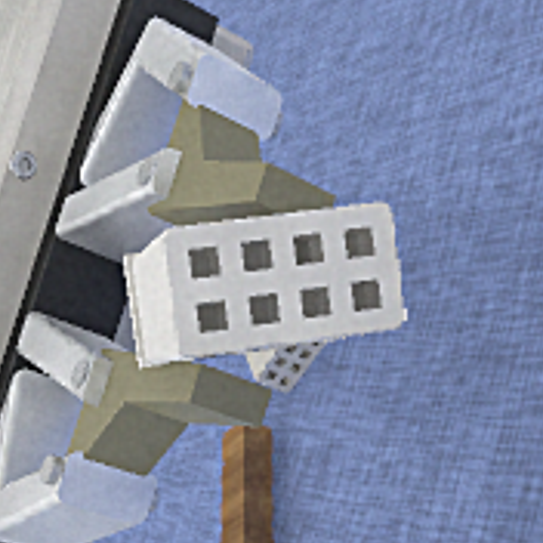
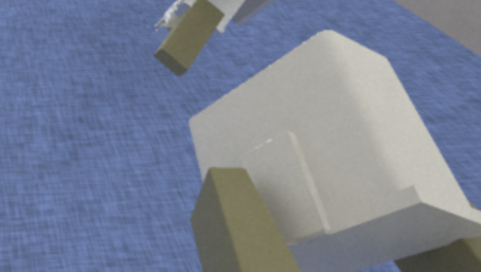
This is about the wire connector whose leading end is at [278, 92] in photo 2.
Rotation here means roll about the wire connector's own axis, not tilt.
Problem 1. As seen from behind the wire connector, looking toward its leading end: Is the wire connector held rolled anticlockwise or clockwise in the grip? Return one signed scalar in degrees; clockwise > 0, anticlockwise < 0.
27
